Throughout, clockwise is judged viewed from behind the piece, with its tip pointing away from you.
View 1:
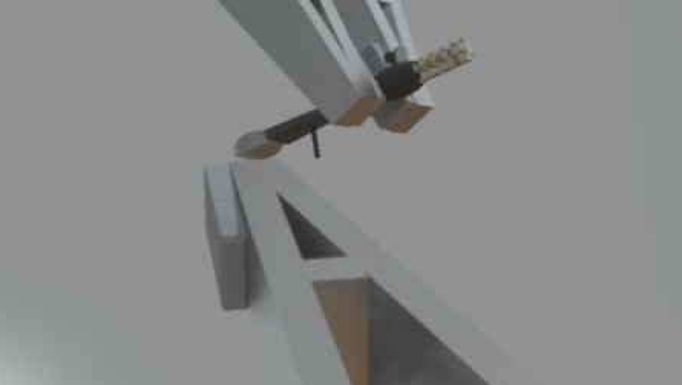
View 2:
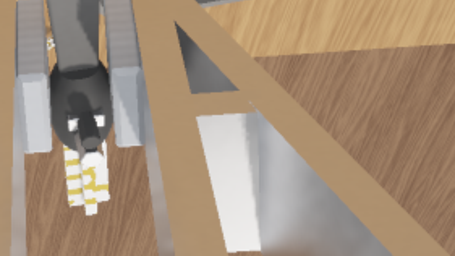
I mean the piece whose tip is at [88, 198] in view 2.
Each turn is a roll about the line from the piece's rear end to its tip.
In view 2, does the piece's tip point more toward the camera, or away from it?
away

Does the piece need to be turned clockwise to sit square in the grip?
yes
